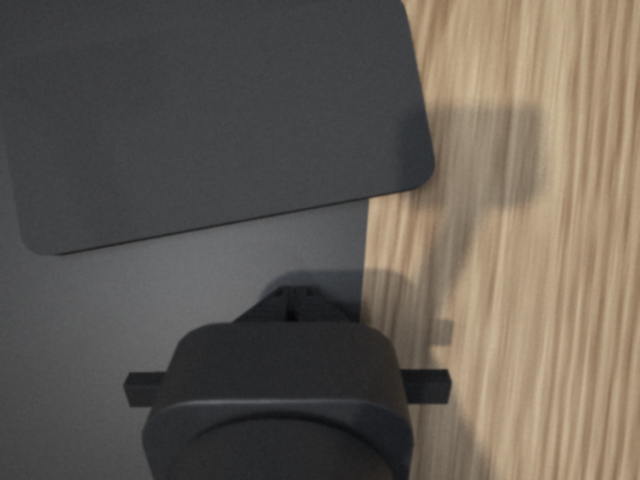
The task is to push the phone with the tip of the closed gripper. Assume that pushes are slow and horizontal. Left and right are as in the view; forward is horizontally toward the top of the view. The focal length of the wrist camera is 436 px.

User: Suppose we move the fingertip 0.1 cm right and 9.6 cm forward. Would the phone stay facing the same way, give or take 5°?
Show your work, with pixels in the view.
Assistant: The push goes from (295, 292) to (298, 43).
In the view, it goes mostly up.
The center of mass is at (217, 126).
The push's line passes right of the center of mass.
Pushing up, right of the center of mass, turns it counterclockwise.
Answer: No

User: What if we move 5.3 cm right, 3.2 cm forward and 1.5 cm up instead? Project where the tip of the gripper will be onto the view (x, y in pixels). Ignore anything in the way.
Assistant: (444, 203)
